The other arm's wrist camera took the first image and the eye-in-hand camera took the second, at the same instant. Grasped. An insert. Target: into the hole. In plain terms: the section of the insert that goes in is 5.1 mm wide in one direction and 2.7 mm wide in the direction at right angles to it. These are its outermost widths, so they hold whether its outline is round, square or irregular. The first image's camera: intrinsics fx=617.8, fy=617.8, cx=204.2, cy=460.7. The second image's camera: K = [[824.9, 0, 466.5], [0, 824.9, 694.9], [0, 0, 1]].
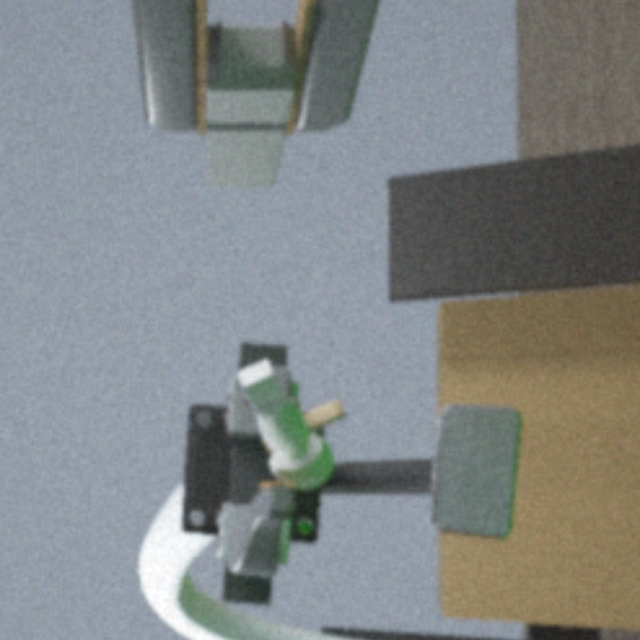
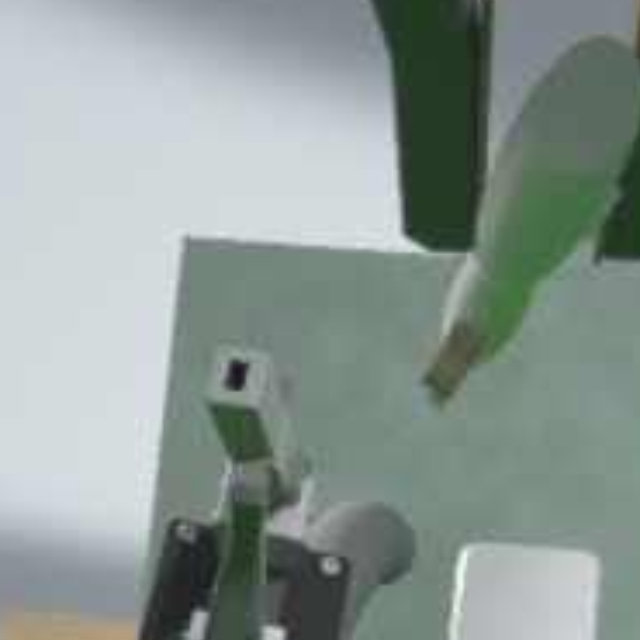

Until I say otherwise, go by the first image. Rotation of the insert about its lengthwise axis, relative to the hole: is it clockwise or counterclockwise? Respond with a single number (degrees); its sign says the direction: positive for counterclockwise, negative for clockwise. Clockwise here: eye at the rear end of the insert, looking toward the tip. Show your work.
Across its tip, its midline runs from (240, 380) to (270, 366)
Matched to the hole, that would run from (239, 374) to (271, 371)
So it's rolled about 22° clockwise
=> -22
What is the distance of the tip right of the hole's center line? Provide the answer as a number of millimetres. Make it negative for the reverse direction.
8.3
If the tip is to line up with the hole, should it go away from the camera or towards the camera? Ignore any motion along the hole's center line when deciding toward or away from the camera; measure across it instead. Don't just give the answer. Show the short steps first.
The first image: tip at (255, 373), hole at (240, 162)
The second image: tip at (442, 392), hole at (236, 375)
Let g be the gap along the axis, d the offset away from the first image's camera, and s the offset to the right in the first image
s ≈ 8.3 mm
In the first image it looks 29.1 mm out along the axis: 0.49 g - 0.87 d + 0.07 s = 29.1
In the second image it looks -9.7 mm out along the axis: 0.66 g + 0.22 d - 0.72 s = -9.7
Solving: g = 4.4 mm, d = -30.3 mm
=> away
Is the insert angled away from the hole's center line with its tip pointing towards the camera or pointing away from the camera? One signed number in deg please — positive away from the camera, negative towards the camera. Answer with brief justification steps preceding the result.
Tip at (255, 373)
50 mm back along its center line: (303, 462)
If it were straight, that would be at (238, 415)
The difference has a component of 36.1 px towards the camera
At about 4.28 px/mm, that's 36.1 / 4.28 = 8.4 mm
Its rear end leans asin(8.4 / 50) = 10° that way, so its tip points away from the camera
=> 10
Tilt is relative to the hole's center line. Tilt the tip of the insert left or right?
Right
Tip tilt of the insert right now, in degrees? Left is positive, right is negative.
+19°
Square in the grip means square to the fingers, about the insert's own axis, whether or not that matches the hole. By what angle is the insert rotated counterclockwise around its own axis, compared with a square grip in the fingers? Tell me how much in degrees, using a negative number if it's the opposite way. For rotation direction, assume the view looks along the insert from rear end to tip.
-28
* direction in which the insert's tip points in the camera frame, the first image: [-0.29, -0.28, -0.91]
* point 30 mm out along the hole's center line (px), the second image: (171, 197)
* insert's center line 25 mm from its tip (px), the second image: (482, 315)
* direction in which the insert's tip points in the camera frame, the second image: [-0.21, -0.01, 0.98]
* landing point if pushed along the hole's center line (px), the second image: (442, 411)
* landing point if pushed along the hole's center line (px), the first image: (257, 367)
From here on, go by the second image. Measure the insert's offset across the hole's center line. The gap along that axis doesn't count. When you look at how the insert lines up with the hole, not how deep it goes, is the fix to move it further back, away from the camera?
Yes
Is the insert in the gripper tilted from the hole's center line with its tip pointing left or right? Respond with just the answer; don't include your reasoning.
left
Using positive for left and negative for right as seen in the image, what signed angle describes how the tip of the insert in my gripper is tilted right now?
7°
